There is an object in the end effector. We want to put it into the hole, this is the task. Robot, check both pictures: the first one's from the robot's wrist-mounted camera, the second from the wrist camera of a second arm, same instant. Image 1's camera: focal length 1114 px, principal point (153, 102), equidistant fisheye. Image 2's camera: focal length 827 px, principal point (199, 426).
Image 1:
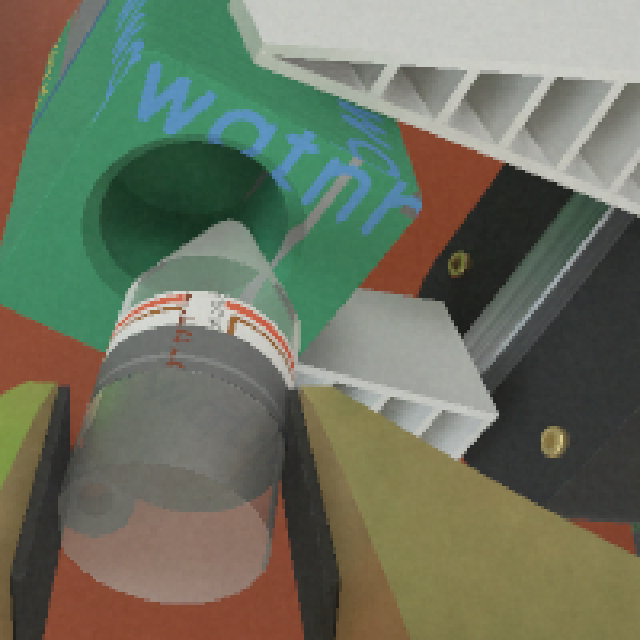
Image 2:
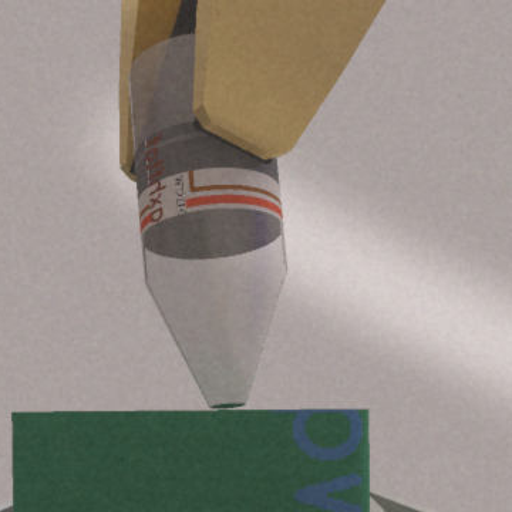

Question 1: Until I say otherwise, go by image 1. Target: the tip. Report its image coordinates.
(230, 236)
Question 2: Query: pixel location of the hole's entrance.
(193, 232)
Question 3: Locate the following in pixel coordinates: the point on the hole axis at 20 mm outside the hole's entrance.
(194, 345)
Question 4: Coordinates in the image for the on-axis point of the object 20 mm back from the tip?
(204, 350)
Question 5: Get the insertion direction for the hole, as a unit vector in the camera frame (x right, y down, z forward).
[0.03, -0.47, 0.88]
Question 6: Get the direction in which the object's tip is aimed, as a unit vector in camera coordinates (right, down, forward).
[0.18, -0.47, 0.87]
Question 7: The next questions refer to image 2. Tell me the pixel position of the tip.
(227, 405)
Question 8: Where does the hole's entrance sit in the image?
(214, 410)
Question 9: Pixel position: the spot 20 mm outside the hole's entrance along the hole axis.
(212, 256)
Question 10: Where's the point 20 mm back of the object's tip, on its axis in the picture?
(213, 253)
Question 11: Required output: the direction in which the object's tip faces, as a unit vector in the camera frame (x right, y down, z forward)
[0.09, 0.99, -0.12]
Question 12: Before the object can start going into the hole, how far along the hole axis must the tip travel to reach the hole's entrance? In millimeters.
0.5 mm
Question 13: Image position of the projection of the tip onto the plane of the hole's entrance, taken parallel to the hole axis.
(227, 410)
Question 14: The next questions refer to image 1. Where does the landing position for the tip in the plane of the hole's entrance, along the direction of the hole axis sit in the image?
(230, 234)
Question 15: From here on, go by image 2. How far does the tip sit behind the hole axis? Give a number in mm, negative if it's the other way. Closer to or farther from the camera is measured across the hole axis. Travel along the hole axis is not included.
-3.8
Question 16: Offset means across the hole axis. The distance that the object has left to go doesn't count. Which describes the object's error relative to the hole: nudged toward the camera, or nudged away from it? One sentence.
It's nudged toward the camera.
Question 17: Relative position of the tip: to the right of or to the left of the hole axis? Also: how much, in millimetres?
1.7 mm right
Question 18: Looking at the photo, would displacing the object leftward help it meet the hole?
Yes
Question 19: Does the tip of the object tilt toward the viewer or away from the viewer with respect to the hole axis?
Toward
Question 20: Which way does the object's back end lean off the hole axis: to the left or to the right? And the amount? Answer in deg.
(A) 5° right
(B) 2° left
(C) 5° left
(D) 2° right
C
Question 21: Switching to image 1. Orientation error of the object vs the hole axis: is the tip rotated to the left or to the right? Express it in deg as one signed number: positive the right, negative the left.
9
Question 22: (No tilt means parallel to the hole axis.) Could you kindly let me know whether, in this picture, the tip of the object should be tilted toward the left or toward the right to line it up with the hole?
The tip should be tilted toward the left.
